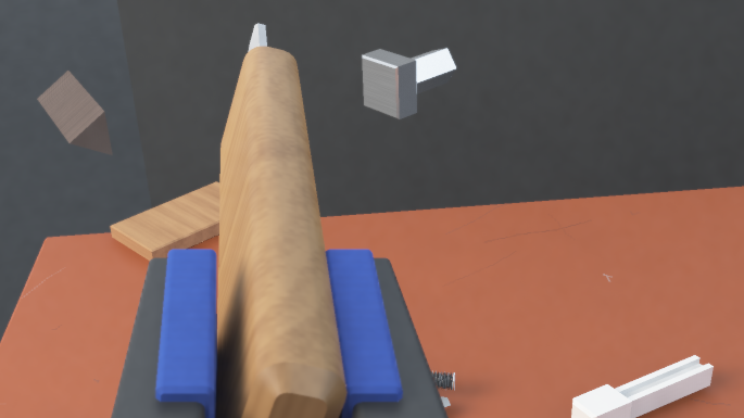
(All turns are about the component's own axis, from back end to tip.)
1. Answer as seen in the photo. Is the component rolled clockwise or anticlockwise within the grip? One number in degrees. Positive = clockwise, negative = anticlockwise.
14.1

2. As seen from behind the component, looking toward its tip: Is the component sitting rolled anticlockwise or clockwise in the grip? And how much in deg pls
14.1° clockwise

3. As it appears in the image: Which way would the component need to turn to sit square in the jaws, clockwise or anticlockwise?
anticlockwise
